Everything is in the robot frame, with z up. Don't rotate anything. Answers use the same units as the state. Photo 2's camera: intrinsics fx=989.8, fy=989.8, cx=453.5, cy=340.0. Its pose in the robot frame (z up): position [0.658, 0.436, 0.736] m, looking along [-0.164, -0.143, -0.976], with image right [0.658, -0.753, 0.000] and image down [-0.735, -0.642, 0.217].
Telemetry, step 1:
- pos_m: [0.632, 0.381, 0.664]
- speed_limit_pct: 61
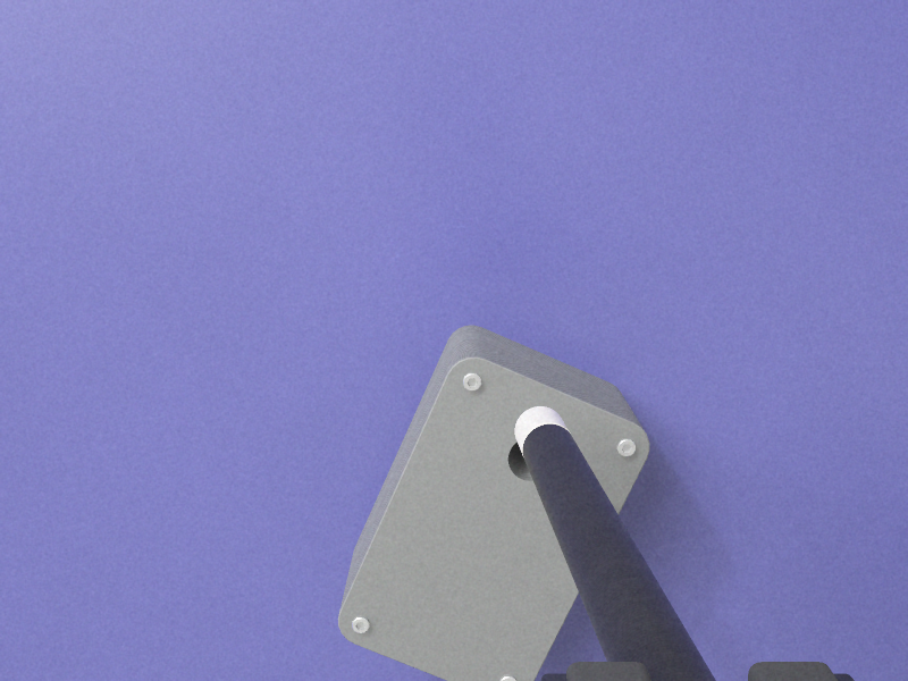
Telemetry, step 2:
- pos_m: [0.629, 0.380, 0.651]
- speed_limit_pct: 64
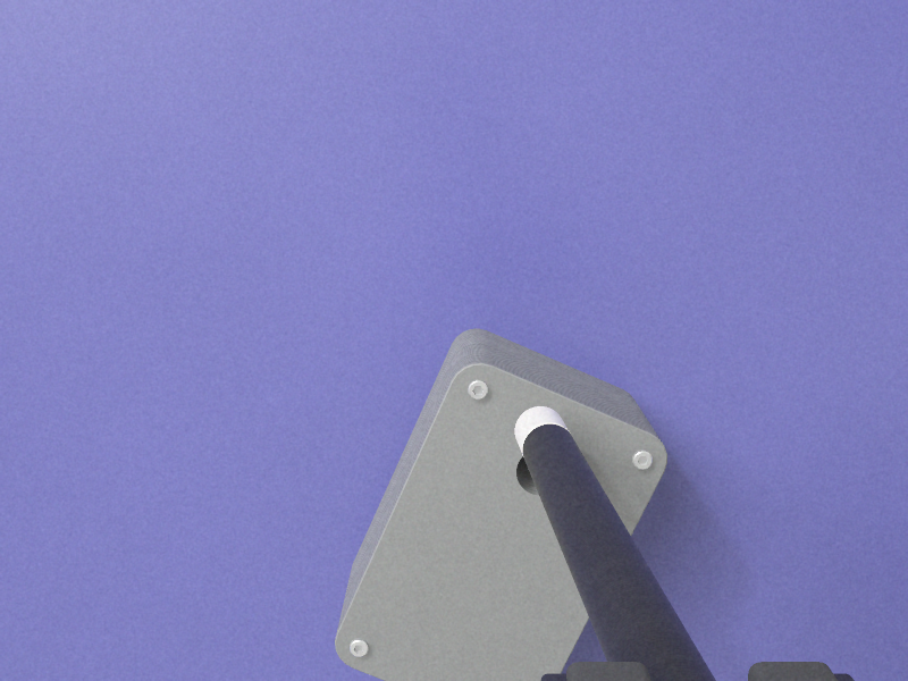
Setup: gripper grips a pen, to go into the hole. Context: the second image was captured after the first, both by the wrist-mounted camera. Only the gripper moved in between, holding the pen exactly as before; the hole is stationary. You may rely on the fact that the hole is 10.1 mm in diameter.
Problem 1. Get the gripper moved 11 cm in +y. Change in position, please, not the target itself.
[0.000, 0.110, 0.000]
